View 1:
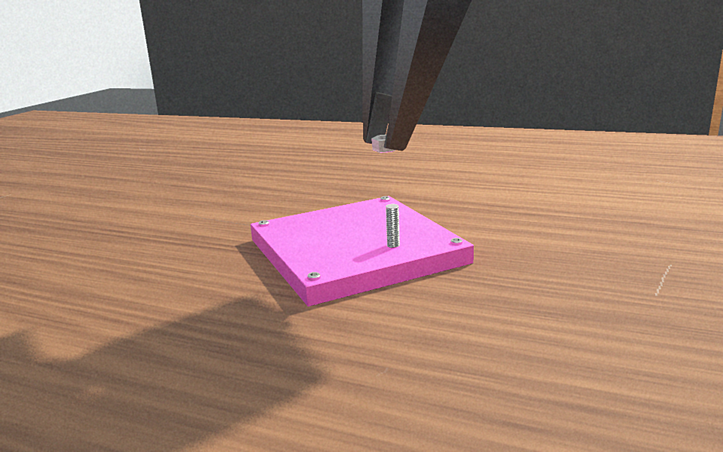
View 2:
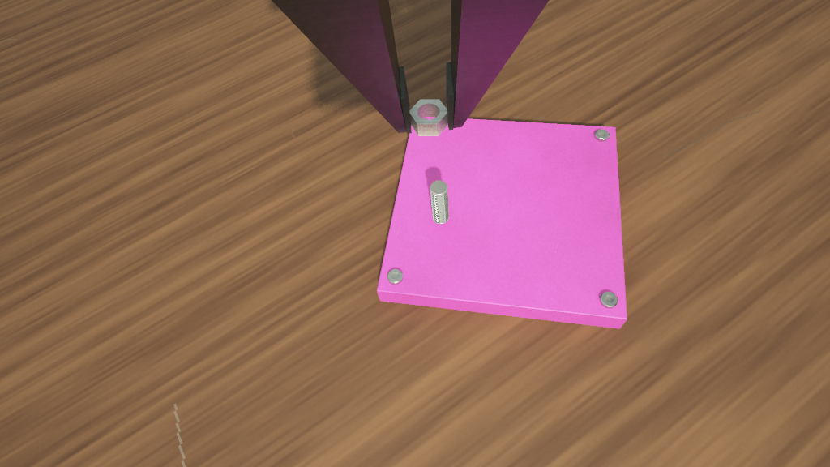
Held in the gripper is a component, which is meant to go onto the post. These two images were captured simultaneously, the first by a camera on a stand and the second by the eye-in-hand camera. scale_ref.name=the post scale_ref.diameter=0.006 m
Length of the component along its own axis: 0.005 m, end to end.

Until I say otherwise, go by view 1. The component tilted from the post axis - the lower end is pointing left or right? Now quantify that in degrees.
Right, 1.5 degrees
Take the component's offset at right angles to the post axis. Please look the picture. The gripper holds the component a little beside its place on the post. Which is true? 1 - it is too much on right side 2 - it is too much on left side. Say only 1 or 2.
2
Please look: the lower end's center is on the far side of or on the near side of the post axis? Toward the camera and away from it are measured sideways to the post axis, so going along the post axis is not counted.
Near side
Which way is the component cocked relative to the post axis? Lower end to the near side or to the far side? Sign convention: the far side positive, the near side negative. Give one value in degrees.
1.1
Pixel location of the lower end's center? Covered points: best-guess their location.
(385, 149)
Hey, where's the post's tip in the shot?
(392, 205)
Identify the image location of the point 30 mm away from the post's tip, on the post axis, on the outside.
(390, 138)
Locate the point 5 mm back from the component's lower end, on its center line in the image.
(385, 137)
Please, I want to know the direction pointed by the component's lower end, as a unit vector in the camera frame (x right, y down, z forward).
[0.07, 0.92, 0.38]
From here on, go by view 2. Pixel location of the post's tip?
(438, 187)
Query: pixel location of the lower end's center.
(429, 124)
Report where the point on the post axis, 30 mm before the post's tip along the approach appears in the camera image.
(434, 124)
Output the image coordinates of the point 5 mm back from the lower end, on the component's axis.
(428, 111)
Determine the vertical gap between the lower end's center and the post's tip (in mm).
26 mm
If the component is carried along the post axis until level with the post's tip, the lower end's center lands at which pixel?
(433, 178)
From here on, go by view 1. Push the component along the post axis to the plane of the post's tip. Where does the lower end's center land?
(387, 208)
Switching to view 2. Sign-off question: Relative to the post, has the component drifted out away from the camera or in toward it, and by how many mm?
Out away from the camera, 4 mm
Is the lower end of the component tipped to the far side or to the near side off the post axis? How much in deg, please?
Near side, 1.9 degrees
